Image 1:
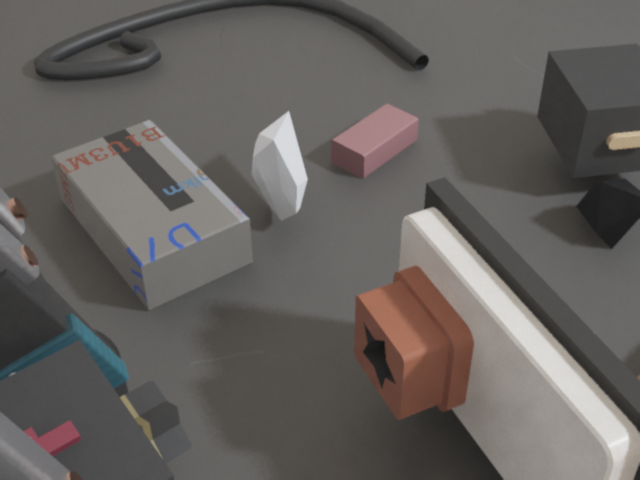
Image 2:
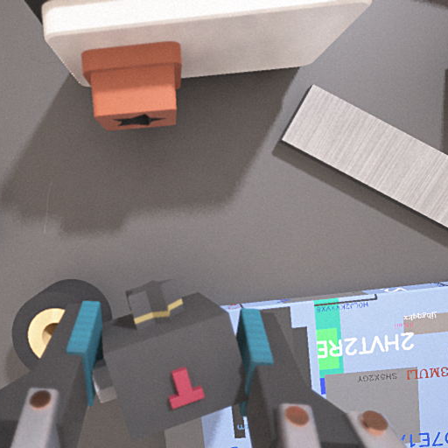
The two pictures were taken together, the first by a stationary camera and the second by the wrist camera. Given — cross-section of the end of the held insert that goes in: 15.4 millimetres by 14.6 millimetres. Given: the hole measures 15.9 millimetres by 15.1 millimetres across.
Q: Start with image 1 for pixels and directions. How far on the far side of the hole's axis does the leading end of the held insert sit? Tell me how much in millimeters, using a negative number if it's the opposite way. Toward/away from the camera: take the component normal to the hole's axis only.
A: -5.1
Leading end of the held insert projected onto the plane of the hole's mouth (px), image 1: (378, 338)
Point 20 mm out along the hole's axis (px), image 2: (142, 192)
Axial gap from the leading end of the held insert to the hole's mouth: 46.3 mm
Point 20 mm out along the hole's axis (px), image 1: (293, 389)
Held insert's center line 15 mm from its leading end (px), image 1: (102, 455)
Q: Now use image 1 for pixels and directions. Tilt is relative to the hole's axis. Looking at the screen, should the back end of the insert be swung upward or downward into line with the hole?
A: upward
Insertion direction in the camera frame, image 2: [-0.07, -0.99, -0.13]
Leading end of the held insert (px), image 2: (148, 286)
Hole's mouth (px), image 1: (377, 357)
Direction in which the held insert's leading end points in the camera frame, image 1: [0.79, -0.42, 0.46]
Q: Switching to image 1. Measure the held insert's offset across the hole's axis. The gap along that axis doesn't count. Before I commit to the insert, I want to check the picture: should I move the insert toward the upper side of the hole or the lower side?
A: Move it toward the lower side in the picture.
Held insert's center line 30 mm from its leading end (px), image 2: (177, 384)
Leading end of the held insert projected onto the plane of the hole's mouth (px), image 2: (136, 115)
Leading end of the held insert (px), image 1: (170, 415)
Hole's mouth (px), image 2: (138, 120)
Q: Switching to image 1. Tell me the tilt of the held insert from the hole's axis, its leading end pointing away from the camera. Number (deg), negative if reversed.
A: 7
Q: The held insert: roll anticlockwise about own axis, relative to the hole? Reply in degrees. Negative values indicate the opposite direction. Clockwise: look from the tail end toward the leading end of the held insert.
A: -12
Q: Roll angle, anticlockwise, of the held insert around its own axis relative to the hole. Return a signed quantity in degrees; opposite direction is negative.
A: -12
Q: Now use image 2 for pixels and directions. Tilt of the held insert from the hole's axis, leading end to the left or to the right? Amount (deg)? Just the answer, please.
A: Left, 12°
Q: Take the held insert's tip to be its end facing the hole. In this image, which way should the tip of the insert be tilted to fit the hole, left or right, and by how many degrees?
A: Right, 12 degrees
